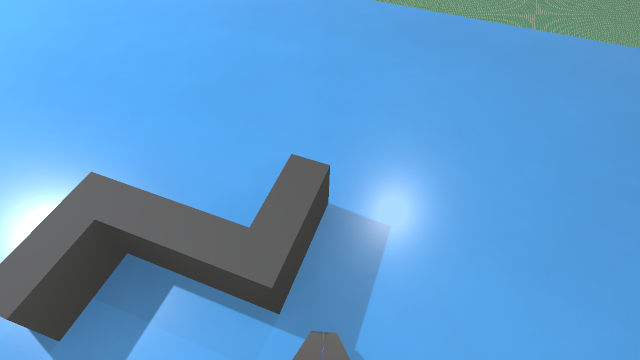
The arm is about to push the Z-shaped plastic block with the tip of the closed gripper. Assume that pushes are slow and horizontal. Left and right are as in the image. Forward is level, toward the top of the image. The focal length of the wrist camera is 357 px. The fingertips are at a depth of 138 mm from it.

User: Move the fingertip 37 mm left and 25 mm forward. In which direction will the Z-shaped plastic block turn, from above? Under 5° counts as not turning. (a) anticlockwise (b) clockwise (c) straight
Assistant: c
